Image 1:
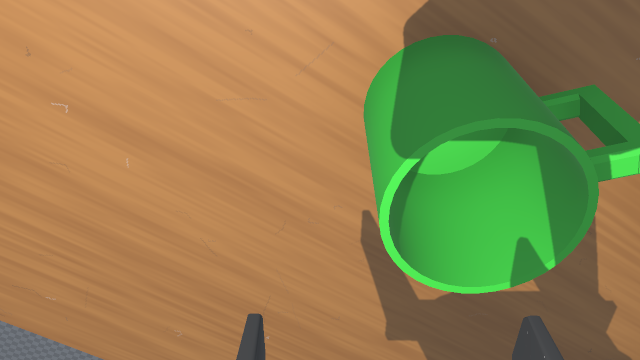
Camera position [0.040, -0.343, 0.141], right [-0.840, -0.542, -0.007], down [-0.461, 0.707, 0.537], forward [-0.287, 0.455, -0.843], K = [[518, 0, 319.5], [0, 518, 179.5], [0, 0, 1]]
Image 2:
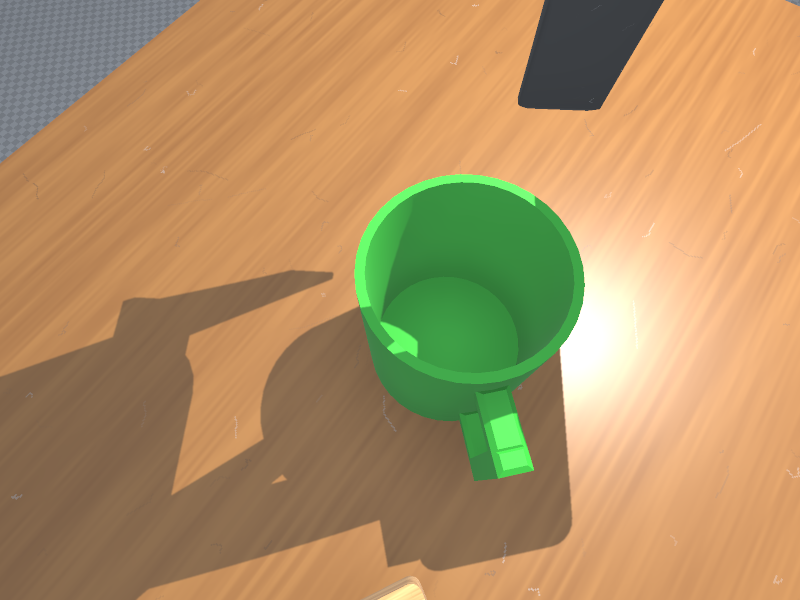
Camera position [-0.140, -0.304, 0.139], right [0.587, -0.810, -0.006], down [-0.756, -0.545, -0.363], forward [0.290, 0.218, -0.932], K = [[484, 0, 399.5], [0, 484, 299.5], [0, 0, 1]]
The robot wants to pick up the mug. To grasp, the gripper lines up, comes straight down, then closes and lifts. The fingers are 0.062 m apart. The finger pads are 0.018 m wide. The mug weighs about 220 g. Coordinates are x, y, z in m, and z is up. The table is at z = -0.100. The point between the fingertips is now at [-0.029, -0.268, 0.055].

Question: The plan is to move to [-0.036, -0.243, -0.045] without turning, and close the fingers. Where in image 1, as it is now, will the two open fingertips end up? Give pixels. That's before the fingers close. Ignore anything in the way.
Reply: [272, 192] and [415, 193]

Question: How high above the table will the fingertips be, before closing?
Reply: 0.055 m

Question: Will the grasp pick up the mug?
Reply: Yes

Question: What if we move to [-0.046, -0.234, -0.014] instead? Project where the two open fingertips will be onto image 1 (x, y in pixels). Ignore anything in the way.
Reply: [278, 263] and [435, 264]

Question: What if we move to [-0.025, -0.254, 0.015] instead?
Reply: [246, 257] and [439, 259]
